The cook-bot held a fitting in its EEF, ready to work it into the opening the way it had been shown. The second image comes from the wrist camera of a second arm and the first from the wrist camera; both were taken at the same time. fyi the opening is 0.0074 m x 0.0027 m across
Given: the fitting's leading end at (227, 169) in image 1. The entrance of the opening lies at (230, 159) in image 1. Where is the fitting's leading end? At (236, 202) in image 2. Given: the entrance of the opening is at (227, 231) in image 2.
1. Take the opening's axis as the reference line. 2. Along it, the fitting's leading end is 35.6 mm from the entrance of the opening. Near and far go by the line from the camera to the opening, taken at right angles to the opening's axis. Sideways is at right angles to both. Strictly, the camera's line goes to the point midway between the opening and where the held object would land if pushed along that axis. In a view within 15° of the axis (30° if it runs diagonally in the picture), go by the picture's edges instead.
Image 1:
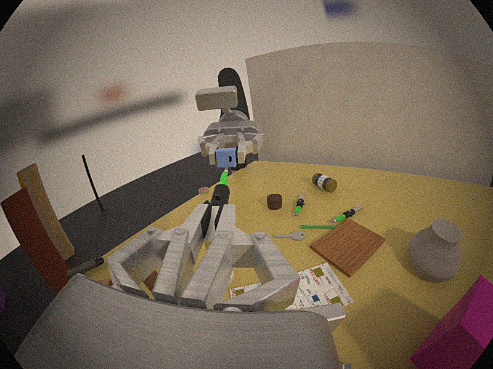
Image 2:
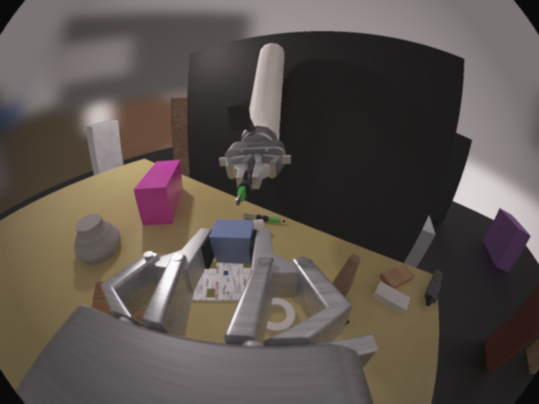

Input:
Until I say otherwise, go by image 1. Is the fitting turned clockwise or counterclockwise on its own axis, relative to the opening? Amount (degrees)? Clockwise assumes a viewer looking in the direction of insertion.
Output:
Can't tell exactly from this view: probably between 20.0° clockwise and 8.0° counterclockwise. A closer look or another angle would help.
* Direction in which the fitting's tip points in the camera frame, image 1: [0.01, -0.54, 0.84]

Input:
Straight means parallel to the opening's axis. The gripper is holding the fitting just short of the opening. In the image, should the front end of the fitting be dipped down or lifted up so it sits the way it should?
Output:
down

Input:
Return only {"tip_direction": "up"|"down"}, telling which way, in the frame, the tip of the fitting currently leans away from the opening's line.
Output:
{"tip_direction": "up"}
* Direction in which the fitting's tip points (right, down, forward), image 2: [-0.03, 0.32, -0.95]

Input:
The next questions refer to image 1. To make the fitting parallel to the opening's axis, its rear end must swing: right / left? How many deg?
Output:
0.8° left

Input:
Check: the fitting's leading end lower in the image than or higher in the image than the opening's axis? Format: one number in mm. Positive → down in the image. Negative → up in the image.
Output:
2
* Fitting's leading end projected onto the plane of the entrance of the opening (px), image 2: (226, 234)
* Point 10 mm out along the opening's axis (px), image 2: (231, 221)
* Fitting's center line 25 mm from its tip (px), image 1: (223, 183)
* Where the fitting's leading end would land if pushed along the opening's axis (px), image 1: (231, 160)
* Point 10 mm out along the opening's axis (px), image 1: (229, 160)
